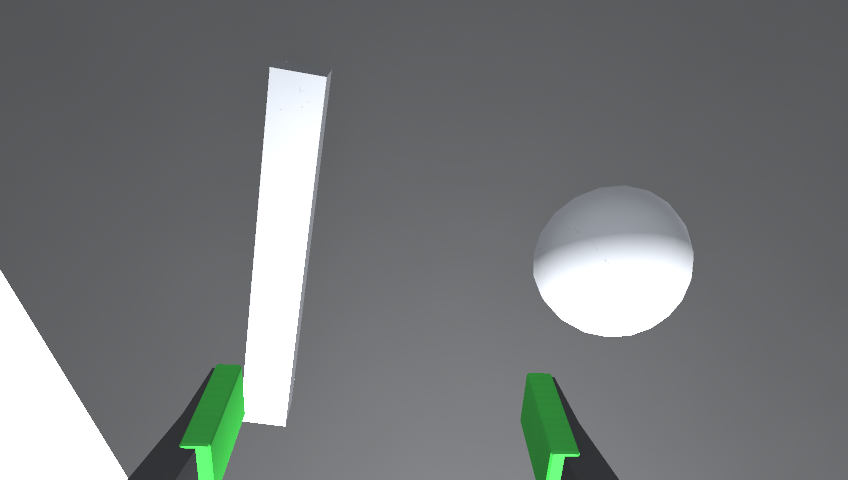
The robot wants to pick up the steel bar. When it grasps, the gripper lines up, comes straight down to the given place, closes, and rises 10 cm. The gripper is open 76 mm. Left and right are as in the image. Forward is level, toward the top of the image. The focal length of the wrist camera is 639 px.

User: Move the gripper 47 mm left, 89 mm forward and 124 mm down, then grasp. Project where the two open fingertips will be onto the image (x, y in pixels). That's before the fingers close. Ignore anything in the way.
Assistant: [168, 9] and [363, 20]

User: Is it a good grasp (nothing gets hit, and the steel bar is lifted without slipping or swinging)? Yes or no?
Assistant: No

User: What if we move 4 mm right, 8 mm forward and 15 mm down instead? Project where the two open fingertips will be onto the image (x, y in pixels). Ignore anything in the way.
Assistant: [265, 336] and [528, 344]

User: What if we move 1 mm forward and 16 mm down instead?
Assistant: [255, 354] and [514, 362]

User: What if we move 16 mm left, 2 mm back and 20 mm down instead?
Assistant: [204, 355] and [457, 363]

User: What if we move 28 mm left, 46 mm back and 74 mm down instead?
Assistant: [228, 371] and [416, 377]

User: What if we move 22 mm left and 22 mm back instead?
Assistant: [173, 455] and [442, 460]

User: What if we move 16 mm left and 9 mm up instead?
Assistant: [174, 411] and [469, 419]
